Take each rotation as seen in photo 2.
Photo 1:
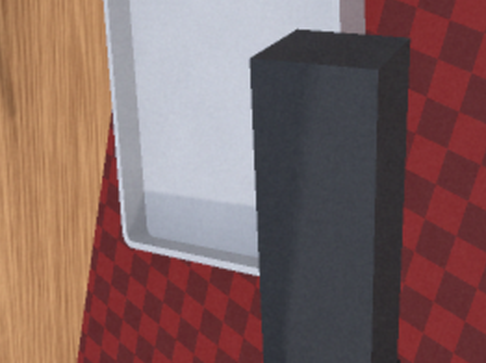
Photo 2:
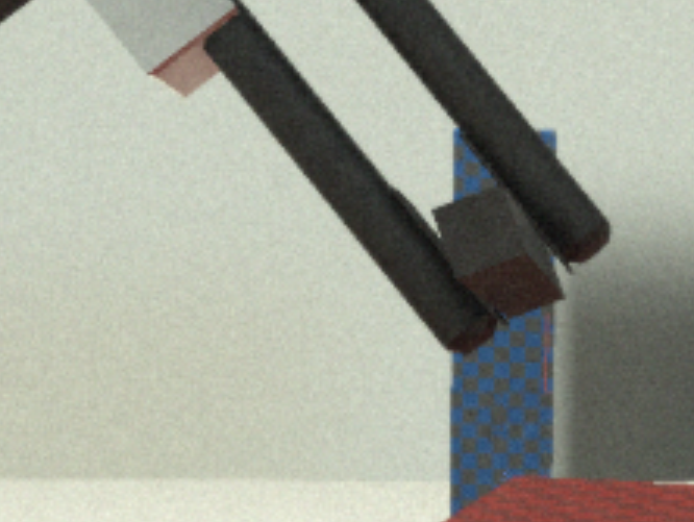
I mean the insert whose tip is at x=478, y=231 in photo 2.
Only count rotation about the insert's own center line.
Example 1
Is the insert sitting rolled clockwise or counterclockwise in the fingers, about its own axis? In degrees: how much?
18° clockwise
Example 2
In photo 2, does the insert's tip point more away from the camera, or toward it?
toward
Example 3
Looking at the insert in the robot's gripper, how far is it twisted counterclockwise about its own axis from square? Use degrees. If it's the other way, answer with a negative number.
-18
